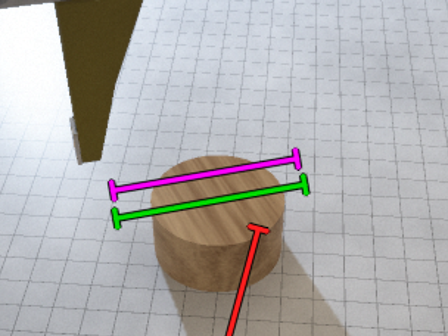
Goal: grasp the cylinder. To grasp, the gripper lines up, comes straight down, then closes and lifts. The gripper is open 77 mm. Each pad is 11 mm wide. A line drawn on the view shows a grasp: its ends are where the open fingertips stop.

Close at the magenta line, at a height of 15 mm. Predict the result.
A finger catches its edge, and pushes it aside.
